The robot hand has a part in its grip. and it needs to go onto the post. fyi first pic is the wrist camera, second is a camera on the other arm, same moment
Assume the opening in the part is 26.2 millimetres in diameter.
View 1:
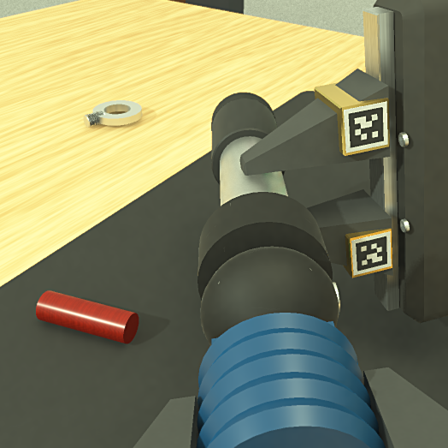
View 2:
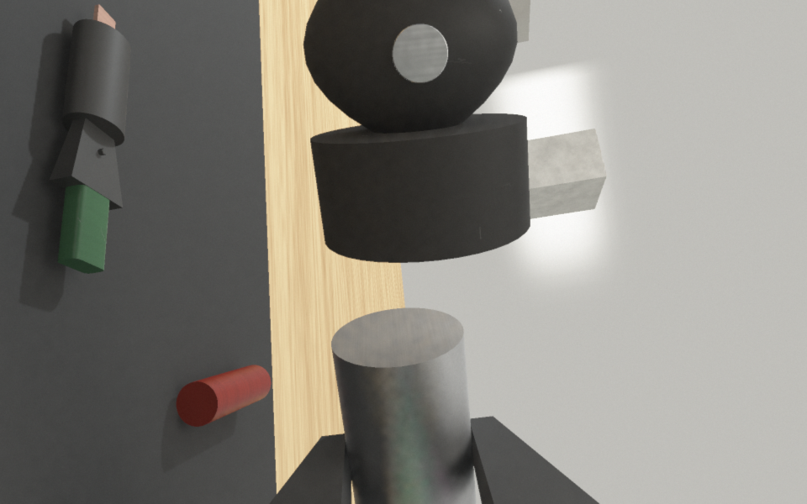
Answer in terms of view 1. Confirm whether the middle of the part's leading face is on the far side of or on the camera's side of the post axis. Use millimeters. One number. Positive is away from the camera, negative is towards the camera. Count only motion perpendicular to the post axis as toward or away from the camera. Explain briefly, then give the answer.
View 1: leading end at [260, 246], post at [259, 234]
View 2: leading end at [426, 229], post at [397, 334]
Let g be the gap along the axis, d the offset away from view 1's camera, and s the offset to the right in view 1
s ≈ 0.0 mm
In view 1 it looks 3.4 mm out along the axis: 0.5 g + 0.87 d = 3.4
In view 2 it looks 17.2 mm out along the axis: 0.9 g - 0.43 s = 17.2
Solving: g = 19.1 mm, d = -7.1 mm
Final answer: -7.1
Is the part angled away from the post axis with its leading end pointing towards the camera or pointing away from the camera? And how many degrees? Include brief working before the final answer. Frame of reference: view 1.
Leading end at [260, 246]
50 mm back along its center line: [277, 369]
If it were straight, that would be at [277, 369]
The difference has a component of 0.0 px towards the camera
At about 3.66 px/mm, that's 0.0 / 3.66 = 0.0 mm
Its tail end leans asin(0.0 / 50) = 0° that way
Final answer: 0 deg
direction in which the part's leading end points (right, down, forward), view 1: [-0.08, -0.43, 0.90]
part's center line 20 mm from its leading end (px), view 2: [415, 111]
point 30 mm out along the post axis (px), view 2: [379, 171]
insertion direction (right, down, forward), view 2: [0.10, 0.95, 0.30]
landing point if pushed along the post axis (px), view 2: [435, 330]
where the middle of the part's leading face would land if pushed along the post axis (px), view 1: [256, 215]
